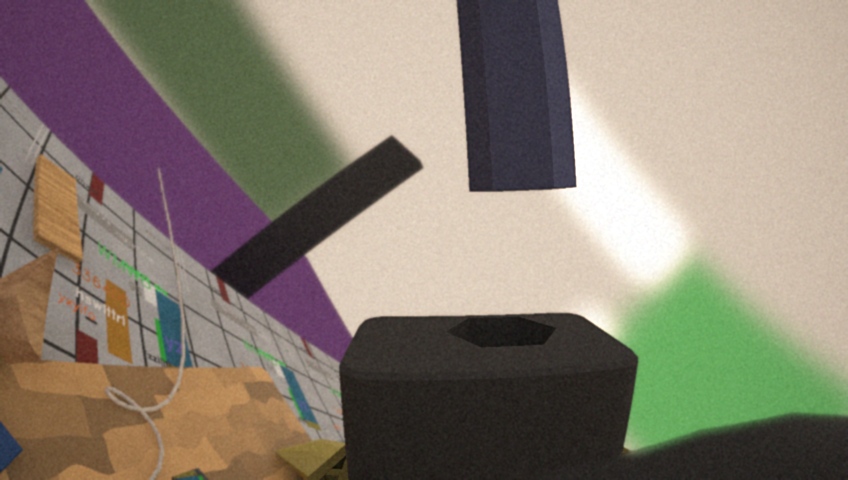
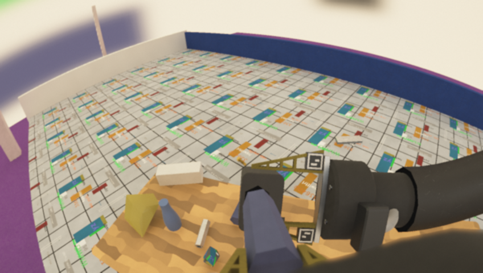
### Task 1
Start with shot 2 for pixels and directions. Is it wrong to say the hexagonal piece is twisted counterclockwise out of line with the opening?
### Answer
Yes
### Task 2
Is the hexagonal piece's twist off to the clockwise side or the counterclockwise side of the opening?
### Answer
clockwise
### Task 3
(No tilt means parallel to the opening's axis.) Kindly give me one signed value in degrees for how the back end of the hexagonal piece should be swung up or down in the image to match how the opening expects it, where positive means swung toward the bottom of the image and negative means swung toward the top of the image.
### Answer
-3°
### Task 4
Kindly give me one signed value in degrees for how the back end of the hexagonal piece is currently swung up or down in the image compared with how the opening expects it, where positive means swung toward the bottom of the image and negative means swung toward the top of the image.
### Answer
+3°
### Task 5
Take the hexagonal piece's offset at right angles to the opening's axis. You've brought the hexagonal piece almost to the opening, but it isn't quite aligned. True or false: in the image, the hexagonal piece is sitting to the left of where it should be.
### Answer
True
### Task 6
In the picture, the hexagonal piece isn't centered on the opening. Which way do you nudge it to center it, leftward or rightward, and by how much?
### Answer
Rightward, 1.4 mm
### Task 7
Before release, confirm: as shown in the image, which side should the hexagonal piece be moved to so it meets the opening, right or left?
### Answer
Right
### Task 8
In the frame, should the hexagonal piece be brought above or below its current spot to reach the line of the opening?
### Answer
Below
